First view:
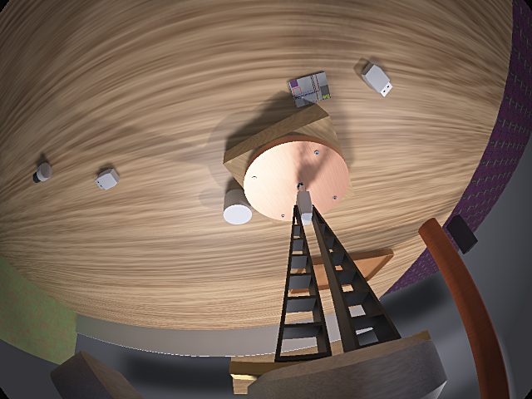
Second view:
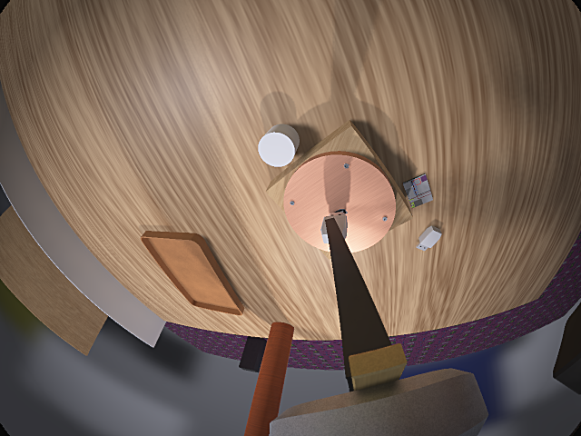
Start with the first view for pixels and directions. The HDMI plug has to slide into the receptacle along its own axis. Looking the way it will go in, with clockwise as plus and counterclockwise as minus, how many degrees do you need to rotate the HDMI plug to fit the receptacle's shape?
-27°
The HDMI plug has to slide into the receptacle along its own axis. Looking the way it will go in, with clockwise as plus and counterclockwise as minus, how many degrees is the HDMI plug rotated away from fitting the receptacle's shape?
+27°
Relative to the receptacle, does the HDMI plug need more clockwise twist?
No.
